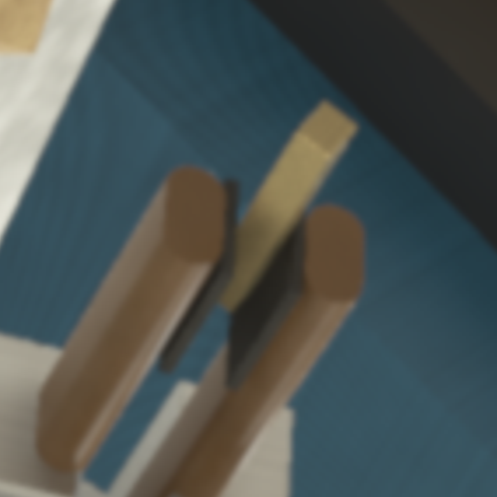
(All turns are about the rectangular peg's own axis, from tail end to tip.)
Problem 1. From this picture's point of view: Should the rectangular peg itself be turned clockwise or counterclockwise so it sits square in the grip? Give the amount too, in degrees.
Counterclockwise, 29°

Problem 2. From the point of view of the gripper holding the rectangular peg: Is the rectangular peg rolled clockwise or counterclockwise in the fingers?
Counterclockwise

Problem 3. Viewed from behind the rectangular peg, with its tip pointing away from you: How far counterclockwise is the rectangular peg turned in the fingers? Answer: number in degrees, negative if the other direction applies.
+29
